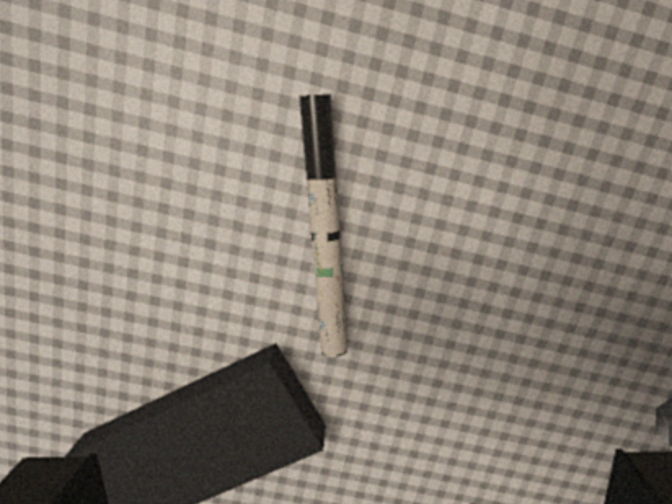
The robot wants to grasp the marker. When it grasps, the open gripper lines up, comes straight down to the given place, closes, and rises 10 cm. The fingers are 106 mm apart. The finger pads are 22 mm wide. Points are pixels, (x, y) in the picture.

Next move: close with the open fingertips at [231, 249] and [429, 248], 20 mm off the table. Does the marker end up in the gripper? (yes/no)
no
